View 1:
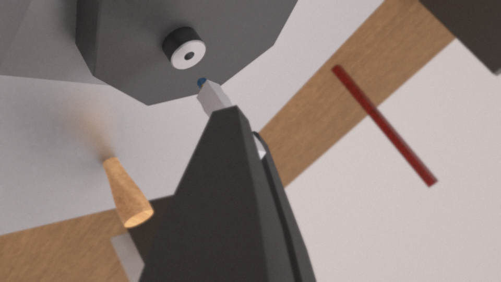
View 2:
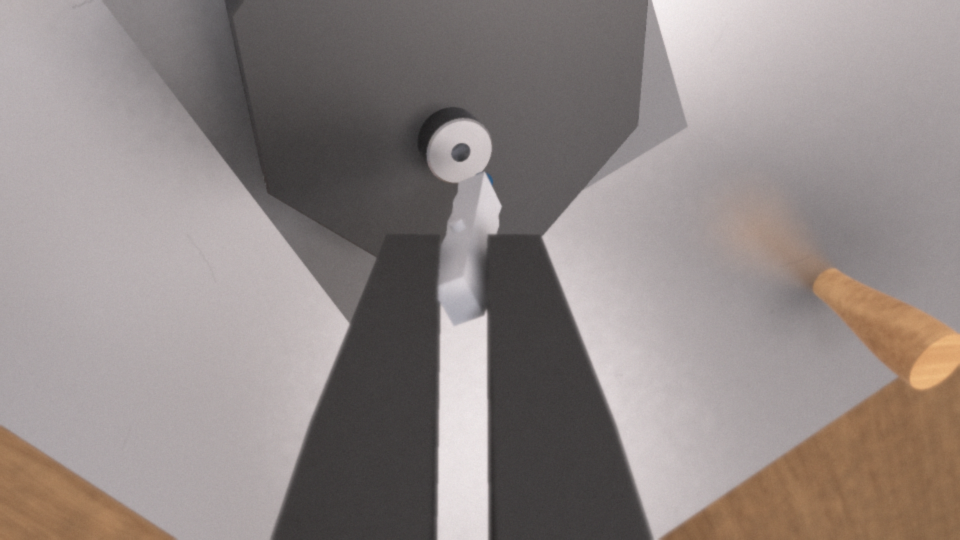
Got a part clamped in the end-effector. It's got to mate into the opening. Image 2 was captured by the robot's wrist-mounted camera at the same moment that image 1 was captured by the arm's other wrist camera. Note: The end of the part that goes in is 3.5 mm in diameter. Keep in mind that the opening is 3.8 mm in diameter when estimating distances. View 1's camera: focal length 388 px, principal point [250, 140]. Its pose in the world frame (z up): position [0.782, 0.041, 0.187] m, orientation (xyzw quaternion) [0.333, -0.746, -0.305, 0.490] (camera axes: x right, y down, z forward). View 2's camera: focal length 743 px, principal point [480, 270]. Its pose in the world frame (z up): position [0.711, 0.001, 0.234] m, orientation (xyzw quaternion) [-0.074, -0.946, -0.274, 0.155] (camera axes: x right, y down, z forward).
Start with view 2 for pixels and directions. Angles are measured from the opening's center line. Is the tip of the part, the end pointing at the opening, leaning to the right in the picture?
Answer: Yes
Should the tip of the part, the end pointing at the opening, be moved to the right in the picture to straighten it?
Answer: No
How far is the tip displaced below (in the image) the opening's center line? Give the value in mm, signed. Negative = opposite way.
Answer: 1
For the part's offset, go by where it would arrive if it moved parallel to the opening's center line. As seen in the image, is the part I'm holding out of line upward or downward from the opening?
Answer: downward
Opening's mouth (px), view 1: [189, 55]
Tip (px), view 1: [201, 82]
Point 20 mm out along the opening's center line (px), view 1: [219, 101]
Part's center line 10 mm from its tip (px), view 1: [212, 98]
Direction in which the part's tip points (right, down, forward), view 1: [-0.41, -0.60, 0.69]
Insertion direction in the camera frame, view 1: [-0.53, -0.78, 0.33]
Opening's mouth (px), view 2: [460, 152]
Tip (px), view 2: [482, 181]
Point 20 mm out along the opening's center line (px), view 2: [499, 197]
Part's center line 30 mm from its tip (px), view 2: [465, 264]
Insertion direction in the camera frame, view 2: [-0.33, -0.50, 0.80]
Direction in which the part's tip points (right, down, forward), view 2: [0.08, -0.49, 0.87]
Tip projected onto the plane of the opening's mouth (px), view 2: [464, 158]
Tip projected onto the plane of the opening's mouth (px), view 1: [186, 59]
